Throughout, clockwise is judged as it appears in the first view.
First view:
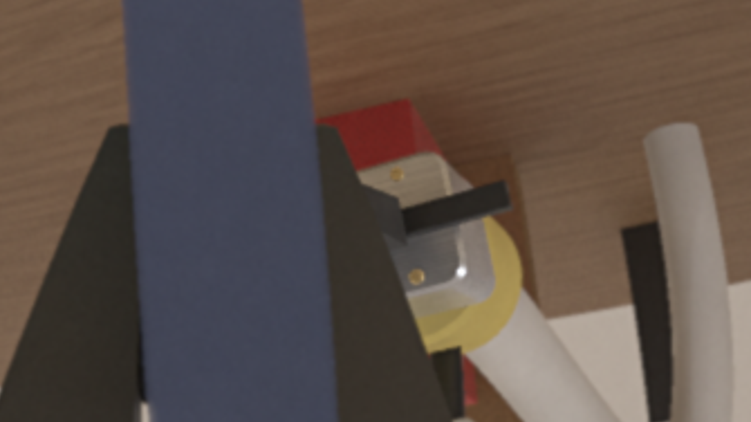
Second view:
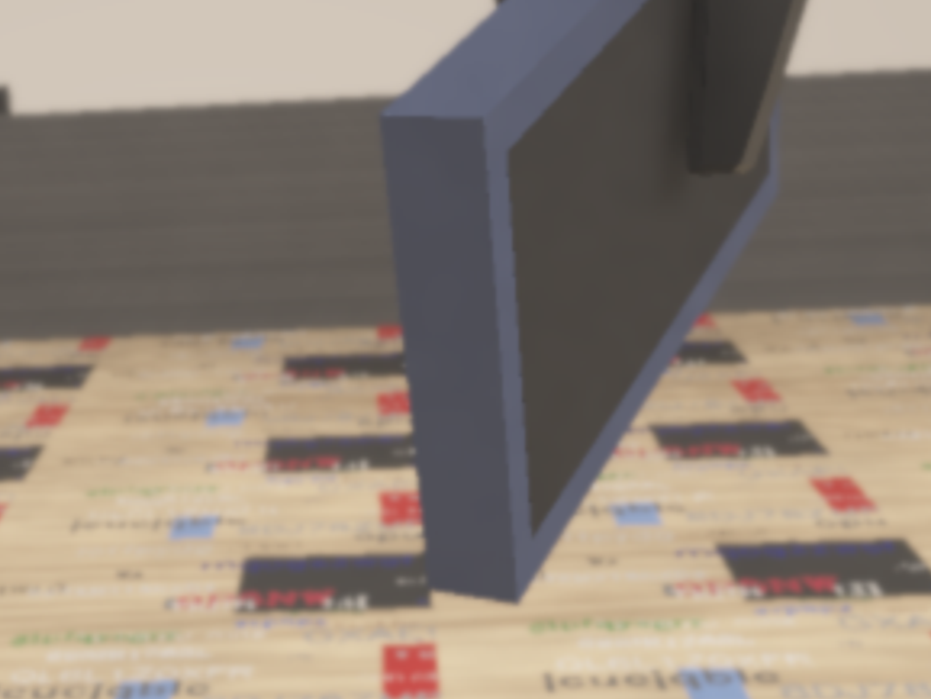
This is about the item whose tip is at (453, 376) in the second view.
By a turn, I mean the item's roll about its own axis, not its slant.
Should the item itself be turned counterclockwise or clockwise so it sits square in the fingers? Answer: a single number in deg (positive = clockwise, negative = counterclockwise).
4
